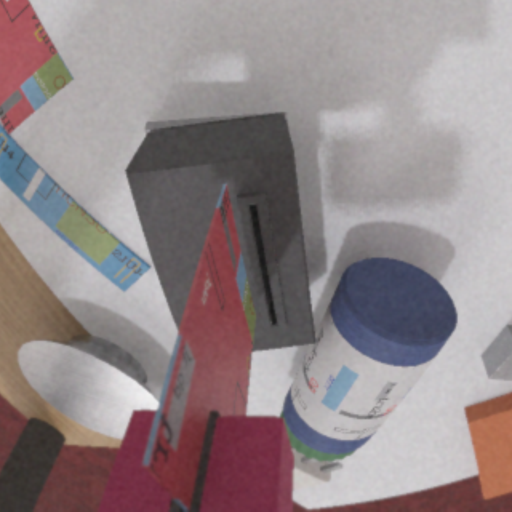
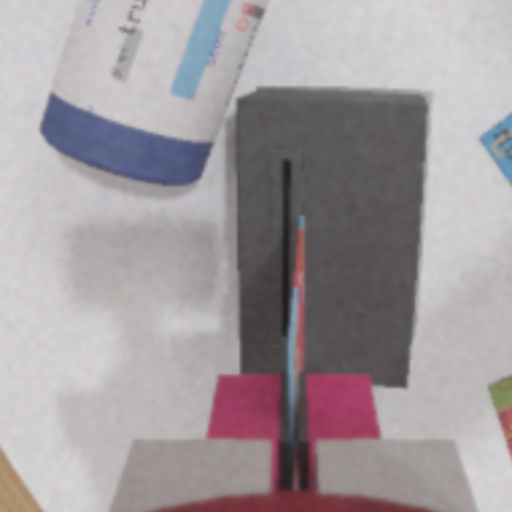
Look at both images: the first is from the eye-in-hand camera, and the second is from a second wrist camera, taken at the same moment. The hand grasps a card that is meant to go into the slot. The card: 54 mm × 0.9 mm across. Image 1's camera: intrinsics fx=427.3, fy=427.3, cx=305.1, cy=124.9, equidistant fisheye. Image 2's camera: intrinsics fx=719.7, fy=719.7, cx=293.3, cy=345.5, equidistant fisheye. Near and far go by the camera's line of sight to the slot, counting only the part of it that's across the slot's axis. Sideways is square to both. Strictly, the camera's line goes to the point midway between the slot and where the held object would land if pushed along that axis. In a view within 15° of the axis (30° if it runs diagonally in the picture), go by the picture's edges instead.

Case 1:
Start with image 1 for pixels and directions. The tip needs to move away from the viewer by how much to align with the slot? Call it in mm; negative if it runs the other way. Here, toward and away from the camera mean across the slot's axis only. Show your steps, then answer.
Image 1: tip at (240, 256), slot at (264, 272)
Image 2: tip at (302, 304), slot at (285, 253)
Let g be the gap along the axis, d the offset away from image 1's camera, and s the offset to the right in image 1
s ≈ -7.7 mm
In image 1 it looks -5.6 mm out along the axis: 0.63 g + 0.78 d + 0.03 s = -5.6
In image 2 it looks 11.1 mm out along the axis: 0.33 g - 0.89 d + 0.3 s = 11.1
Solving: g = 6.9 mm, d = -12.5 mm
So: 12.5

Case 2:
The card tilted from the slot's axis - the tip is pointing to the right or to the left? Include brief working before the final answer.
Tip at (240, 256)
50 mm back along its center line: (220, 382)
If it were straight, that would be at (243, 381)
The difference has a component of 23.4 px to the left
At about 4.33 px/mm, that's 23.4 / 4.33 = 5.4 mm
Its tail end leans asin(5.4 / 50) = 6° that way, so its tip points to the right
So: Right

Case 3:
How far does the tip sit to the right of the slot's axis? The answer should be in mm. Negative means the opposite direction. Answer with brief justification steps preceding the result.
Tip at (240, 256), slot at (264, 272)
Gap along the axis ≈ 7.0 mm
Pushed straight in, it lands at (240, 244)
Its miss has a component of 22.4 px to the left
Scale that way ≈ 2.91 px/mm
Offset = 22.4 / 2.91 = 7.7 mm
So: -7.7
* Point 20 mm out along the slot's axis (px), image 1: (267, 311)
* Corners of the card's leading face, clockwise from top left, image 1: (224, 187), (227, 187), (255, 312), (252, 312)
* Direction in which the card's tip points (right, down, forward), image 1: [-0.02, -0.34, 0.94]
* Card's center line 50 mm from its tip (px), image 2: (297, 384)
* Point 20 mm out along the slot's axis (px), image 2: (274, 274)
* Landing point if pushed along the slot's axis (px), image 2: (305, 295)

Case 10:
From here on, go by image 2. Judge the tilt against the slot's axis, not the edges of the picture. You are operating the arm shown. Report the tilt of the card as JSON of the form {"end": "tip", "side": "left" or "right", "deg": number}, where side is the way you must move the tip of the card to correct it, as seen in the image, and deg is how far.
{"end": "tip", "side": "right", "deg": 6}
